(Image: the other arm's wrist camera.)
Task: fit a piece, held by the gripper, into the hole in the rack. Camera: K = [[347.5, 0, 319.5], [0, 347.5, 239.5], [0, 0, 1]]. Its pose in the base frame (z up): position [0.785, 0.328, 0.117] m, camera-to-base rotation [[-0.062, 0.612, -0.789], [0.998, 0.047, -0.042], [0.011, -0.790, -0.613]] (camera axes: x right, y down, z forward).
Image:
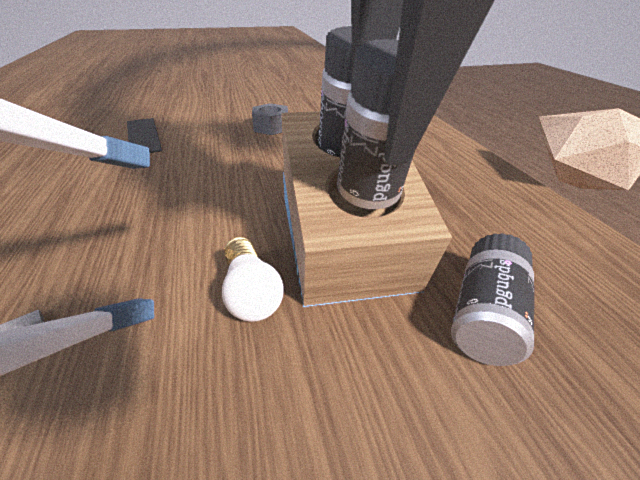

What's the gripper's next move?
Move the piece 0.15 cm to the left. Then push it straight in.
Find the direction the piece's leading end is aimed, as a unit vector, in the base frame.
[-0.22, -0.06, -0.97]
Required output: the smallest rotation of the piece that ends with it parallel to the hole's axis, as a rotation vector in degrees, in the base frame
[0, 0, 0]
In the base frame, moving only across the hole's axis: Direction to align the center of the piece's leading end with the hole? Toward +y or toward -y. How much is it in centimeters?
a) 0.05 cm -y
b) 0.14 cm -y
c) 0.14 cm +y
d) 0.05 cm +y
b
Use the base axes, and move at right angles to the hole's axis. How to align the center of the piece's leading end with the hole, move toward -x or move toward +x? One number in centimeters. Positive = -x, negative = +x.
+0.05
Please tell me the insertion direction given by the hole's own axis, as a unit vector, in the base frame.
[-0.22, -0.05, -0.97]
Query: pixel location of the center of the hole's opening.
(365, 188)
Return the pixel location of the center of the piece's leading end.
(368, 189)
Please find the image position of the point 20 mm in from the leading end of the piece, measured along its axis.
(377, 149)
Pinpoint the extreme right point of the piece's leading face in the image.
(395, 194)
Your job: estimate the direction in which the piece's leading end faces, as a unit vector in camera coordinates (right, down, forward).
[-0.05, 0.63, 0.78]
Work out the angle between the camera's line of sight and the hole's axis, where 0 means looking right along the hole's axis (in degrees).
48.7°
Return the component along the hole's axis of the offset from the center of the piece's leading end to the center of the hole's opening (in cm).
0.02 cm
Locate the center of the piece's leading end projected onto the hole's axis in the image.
(365, 188)
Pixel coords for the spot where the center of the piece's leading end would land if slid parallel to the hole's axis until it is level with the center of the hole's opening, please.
(368, 189)
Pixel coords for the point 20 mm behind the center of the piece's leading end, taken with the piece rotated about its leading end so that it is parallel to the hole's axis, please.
(376, 149)
